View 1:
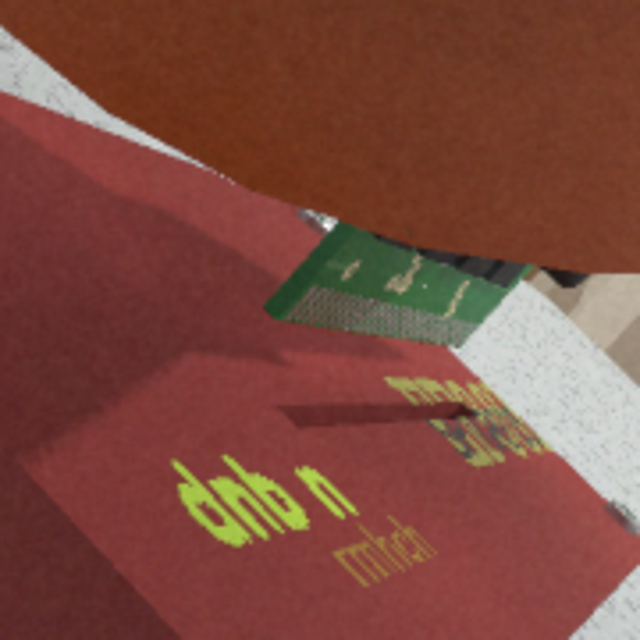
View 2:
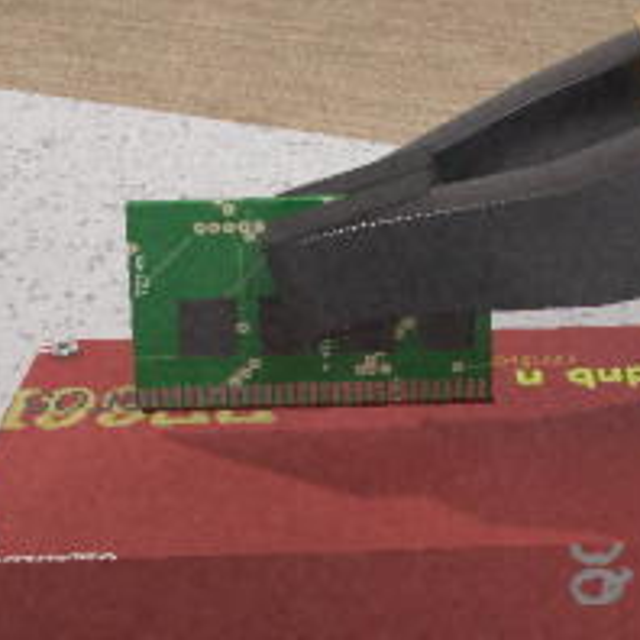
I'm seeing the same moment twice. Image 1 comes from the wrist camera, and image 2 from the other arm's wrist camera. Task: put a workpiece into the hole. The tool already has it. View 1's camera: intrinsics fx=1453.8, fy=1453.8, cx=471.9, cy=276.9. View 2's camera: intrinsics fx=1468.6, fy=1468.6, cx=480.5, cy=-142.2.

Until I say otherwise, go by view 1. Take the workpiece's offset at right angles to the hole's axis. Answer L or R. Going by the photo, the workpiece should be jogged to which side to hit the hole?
R
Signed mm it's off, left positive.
6.6 mm
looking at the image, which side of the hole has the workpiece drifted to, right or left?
left
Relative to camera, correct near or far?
Near
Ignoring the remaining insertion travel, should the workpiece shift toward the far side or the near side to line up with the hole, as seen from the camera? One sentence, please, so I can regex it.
It should shift toward the near side.
